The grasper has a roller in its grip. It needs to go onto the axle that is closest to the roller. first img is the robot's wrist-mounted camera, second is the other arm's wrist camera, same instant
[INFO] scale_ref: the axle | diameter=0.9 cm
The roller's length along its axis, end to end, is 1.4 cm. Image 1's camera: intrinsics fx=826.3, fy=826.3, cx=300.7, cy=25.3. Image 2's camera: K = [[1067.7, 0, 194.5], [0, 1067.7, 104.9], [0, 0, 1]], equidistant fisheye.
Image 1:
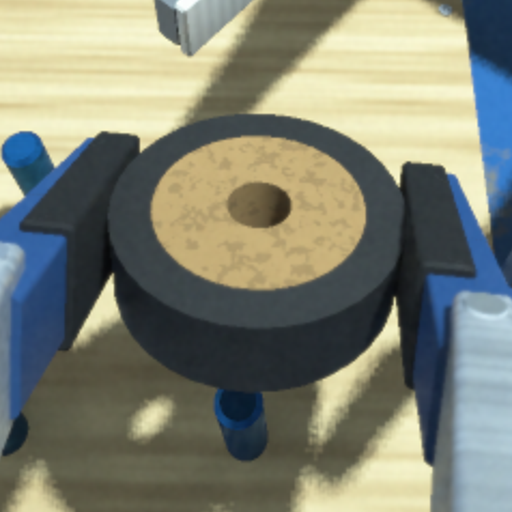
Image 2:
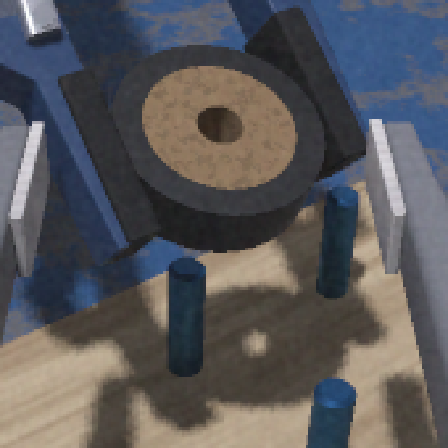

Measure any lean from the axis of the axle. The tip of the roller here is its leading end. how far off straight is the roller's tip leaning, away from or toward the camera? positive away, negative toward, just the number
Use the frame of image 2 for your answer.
+19°
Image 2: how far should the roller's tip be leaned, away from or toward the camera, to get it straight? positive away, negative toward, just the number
-19°
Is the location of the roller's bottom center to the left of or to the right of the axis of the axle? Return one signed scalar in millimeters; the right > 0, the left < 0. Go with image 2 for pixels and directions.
3.6
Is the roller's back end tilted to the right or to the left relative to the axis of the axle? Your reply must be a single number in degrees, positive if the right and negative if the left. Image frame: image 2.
11
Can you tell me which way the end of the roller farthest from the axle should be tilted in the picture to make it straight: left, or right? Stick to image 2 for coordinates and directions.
Left
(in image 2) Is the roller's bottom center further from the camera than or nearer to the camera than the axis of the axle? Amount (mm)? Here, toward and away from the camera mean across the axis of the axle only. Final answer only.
Nearer, 11.2 mm
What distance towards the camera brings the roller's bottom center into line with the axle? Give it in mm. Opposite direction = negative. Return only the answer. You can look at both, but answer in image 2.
-11.2
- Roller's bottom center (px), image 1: (256, 269)
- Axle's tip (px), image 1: (238, 401)
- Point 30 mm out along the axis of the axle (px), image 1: (226, 353)
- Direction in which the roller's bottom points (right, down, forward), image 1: [-0.06, 0.85, 0.52]
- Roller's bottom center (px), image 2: (205, 166)
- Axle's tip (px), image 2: (186, 265)
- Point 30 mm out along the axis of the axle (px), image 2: (188, 158)
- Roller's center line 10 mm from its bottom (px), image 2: (216, 136)
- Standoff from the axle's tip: 35.5 mm
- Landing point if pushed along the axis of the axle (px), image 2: (201, 297)
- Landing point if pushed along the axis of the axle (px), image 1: (263, 338)
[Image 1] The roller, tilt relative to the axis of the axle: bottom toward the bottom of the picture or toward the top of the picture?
Down
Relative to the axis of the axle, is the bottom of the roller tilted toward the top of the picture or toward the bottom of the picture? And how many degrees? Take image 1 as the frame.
Down, 21 degrees
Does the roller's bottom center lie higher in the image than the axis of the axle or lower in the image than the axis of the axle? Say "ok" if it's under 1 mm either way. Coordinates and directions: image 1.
Higher
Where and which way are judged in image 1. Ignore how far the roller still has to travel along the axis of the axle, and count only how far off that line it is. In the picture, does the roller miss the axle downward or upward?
It misses upward in the picture.
